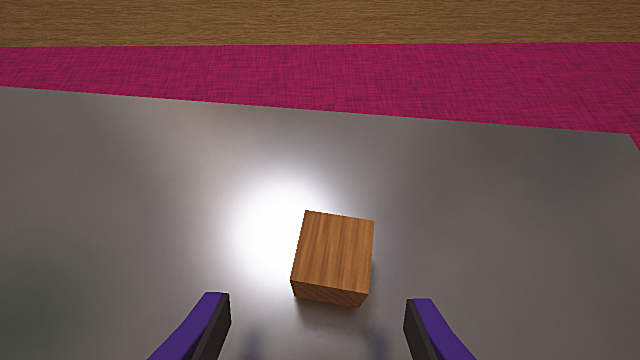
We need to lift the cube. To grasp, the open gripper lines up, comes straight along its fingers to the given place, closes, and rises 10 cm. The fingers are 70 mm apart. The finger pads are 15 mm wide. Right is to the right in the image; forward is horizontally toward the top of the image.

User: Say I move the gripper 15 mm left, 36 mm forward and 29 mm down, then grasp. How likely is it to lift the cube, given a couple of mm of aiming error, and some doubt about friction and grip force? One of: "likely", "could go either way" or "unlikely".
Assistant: unlikely

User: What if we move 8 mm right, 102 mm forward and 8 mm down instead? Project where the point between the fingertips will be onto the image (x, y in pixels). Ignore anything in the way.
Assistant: (331, 132)

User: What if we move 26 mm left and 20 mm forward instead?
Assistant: (258, 262)
